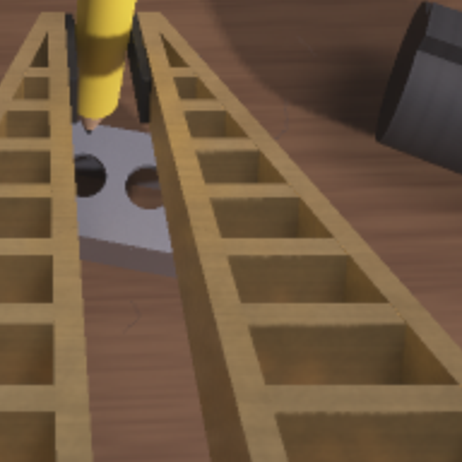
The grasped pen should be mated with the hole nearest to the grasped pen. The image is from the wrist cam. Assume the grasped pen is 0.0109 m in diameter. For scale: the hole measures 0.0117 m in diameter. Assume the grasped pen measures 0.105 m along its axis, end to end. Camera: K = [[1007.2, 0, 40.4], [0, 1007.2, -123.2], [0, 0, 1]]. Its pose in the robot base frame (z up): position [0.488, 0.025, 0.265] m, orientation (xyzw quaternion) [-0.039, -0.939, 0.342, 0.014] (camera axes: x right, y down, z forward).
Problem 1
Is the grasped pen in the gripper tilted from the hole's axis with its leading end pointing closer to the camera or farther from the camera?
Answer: Closer

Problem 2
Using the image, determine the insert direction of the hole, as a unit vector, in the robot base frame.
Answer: [0.00, 0.00, -1.00]

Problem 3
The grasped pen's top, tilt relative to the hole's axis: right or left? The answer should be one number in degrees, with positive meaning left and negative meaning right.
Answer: -2

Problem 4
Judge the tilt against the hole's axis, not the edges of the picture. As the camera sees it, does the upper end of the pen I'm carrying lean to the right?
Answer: Yes

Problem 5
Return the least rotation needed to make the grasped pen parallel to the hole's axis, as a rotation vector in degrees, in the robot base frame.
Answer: [-1, 2, 0]

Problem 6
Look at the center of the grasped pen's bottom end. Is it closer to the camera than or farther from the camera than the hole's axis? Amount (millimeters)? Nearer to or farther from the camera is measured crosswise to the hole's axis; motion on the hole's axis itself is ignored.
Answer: 1.9 mm closer

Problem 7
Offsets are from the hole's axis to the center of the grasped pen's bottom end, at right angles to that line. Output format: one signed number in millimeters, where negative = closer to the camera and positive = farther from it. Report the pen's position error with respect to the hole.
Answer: -1.9

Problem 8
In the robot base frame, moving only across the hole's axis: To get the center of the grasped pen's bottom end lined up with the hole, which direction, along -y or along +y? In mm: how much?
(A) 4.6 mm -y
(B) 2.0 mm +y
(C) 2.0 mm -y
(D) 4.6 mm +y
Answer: C

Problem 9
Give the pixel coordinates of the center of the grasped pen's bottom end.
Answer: (88, 132)

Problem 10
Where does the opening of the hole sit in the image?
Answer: (83, 175)

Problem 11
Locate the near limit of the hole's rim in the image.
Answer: (81, 197)

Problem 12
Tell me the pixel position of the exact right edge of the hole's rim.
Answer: (106, 177)

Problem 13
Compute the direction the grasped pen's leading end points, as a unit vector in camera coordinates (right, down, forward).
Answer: [-0.03, 0.66, 0.75]

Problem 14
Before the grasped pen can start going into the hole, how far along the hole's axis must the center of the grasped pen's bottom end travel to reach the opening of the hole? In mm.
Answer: 28.2 mm

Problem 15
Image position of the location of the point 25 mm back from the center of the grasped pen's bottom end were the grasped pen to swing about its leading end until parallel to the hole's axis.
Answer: (92, 79)
